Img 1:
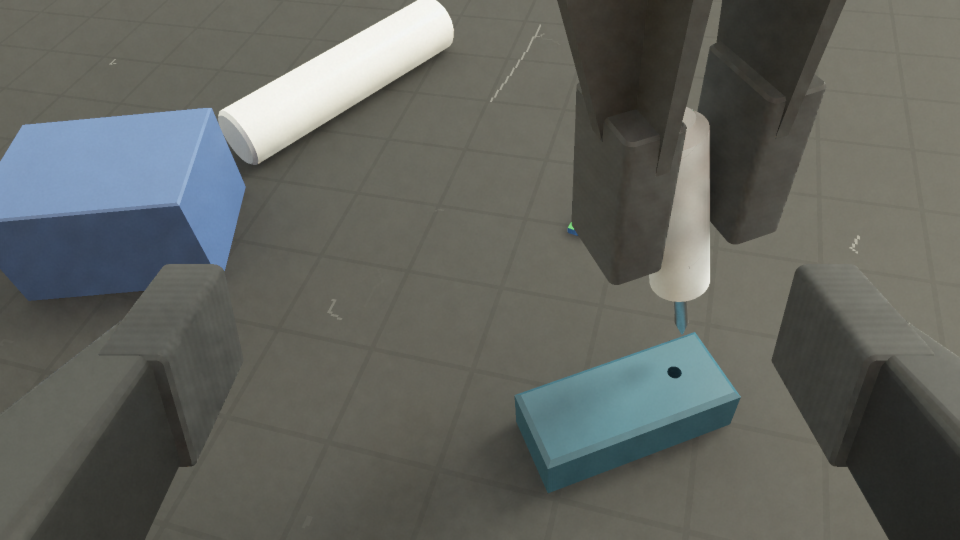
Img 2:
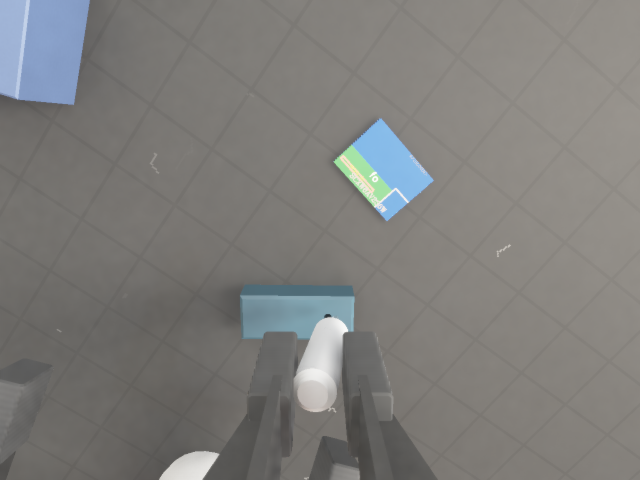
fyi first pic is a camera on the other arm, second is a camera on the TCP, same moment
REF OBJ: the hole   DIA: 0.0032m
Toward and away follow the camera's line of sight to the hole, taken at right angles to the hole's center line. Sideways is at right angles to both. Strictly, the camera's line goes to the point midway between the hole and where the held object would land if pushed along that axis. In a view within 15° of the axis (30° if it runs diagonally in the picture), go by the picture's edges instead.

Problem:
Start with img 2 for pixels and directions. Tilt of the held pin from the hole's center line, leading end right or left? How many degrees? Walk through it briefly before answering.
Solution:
Leading end at [336, 315]
50 mm back along its center line: [317, 380]
If it were straight, that would be at [343, 396]
The difference has a component of 25.6 px left
At about 3.79 px/mm, that's 25.6 / 3.79 = 6.8 mm
Its rear end leans asin(6.8 / 50) = 8° that way, so its leading end points right
Answer: right, 8°
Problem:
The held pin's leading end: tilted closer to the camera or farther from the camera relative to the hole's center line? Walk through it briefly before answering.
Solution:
If it were straight, the held pin would be seen about 25° from end-on
It's seen about 20° from end-on
Its rear end leans 25 - 20 = 5° closer to the camera, so its leading end points farther from the camera
Answer: farther
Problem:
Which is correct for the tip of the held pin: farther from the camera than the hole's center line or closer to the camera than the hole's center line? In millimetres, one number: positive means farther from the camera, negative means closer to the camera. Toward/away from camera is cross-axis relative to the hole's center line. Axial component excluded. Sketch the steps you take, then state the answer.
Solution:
Img 2: leading end at [336, 315], hole at [327, 317]
Img 1: leading end at [682, 333], hole at [674, 372]
Let g be the gap along the axis, d the offset away from img 2's camera, and s the offset to the right in img 2
s ≈ 3.4 mm
In img 2 it looks -0.5 mm out along the axis: 0.42 g + 0.91 d - 0.02 s = -0.5
In img 1 it looks 8.5 mm out along the axis: 0.56 g - 0.58 d + 0.59 s = 8.5
Solving: g = 7.5 mm, d = -3.9 mm
Answer: -3.9
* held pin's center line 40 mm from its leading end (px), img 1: [675, 199]
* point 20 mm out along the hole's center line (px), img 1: [687, 317]
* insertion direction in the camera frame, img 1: [0.07, 0.66, 0.75]
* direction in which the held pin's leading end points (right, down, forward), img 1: [0.23, 0.67, 0.71]
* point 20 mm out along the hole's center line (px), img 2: [328, 341]
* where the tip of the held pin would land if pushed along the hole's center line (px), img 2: [335, 307]
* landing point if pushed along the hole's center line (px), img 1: [677, 353]
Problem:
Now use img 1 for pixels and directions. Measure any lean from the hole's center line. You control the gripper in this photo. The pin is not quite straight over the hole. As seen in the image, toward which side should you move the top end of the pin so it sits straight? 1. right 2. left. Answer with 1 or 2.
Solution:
1
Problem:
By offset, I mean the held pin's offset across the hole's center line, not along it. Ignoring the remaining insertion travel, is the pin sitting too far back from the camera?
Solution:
Yes.
